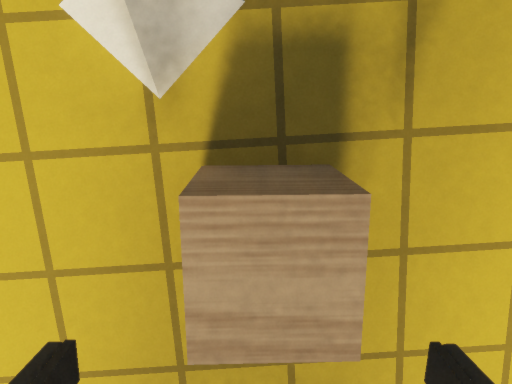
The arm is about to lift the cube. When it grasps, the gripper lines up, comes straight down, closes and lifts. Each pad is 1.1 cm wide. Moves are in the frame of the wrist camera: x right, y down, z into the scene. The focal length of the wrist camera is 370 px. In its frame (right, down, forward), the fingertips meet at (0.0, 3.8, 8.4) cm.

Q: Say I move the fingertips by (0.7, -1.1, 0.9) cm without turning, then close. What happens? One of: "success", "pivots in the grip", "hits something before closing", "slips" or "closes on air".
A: closes on air

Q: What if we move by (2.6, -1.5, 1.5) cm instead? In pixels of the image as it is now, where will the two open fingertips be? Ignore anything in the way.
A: (202, 276) and (494, 279)
